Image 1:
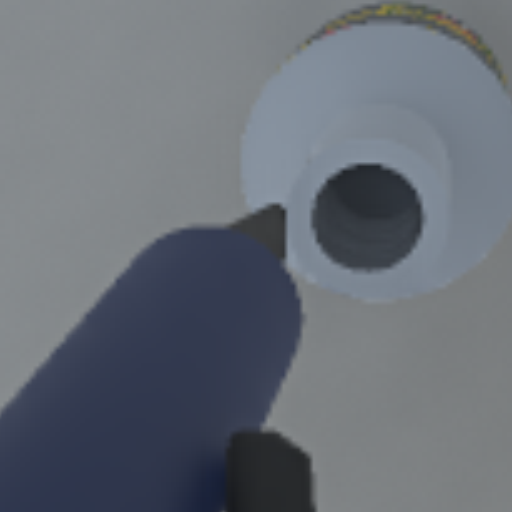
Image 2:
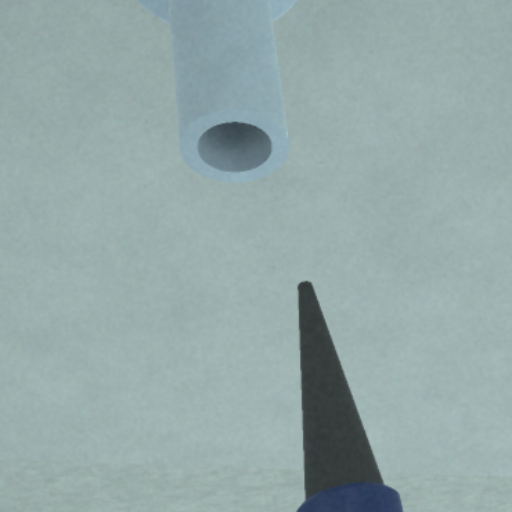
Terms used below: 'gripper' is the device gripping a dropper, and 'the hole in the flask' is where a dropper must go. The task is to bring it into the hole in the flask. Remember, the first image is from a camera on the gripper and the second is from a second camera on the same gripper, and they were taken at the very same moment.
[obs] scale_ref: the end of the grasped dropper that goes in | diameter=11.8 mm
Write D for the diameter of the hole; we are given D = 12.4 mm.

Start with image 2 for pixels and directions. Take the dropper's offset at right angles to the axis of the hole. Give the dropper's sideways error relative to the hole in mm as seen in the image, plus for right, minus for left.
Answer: +9 mm
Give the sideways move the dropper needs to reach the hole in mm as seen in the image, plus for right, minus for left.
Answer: -9 mm
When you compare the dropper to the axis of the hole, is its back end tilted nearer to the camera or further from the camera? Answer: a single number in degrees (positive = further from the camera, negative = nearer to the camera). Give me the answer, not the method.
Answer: -4
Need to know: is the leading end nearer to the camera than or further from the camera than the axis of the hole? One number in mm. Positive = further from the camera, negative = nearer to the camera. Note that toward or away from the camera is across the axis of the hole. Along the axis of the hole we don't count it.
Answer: 3
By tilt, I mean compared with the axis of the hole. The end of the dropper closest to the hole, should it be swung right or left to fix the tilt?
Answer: It should be swung right.
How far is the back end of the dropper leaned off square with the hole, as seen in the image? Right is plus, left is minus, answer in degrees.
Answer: 2°
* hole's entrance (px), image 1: [367, 218]
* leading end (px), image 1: [274, 214]
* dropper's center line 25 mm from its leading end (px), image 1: [234, 276]
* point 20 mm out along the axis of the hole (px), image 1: [359, 248]
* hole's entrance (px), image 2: [235, 148]
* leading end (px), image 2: [304, 285]
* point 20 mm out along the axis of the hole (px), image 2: [245, 247]
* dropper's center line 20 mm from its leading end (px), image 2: [325, 393]
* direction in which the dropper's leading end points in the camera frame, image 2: [-0.22, -0.88, 0.43]
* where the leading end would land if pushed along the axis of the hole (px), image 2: [287, 157]
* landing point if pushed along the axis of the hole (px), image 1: [294, 179]
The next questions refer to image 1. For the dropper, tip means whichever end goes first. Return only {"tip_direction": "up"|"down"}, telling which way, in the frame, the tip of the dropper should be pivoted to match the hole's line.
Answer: {"tip_direction": "down"}
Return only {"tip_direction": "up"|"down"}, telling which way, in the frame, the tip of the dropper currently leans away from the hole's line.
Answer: {"tip_direction": "up"}
